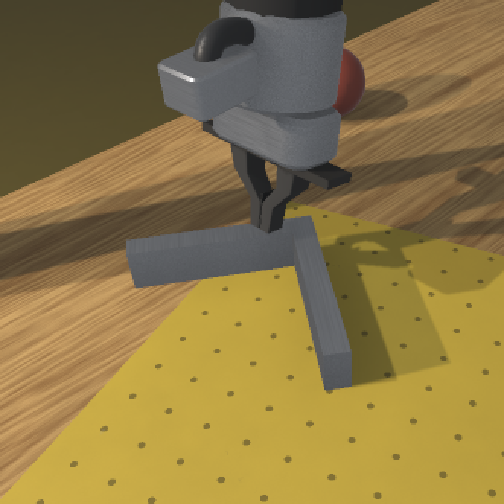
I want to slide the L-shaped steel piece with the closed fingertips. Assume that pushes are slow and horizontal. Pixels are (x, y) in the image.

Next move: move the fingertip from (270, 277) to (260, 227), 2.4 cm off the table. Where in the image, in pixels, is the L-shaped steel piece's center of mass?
(267, 275)

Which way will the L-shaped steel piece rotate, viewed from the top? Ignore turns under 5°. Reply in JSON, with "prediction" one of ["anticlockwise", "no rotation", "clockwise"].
{"prediction": "no rotation"}
